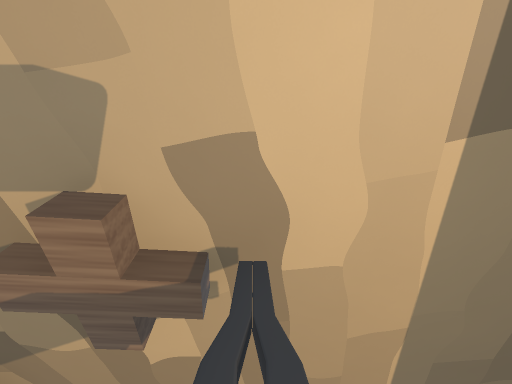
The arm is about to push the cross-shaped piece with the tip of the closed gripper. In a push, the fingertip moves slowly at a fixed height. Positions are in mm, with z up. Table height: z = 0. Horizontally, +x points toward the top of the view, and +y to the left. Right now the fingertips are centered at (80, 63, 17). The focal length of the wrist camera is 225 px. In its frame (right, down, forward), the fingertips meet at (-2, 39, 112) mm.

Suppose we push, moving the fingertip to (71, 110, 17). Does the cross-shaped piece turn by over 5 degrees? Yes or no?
No

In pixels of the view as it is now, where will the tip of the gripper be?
(162, 282)

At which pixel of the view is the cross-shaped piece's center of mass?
(108, 280)

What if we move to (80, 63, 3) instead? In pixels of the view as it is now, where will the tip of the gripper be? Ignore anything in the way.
(253, 250)
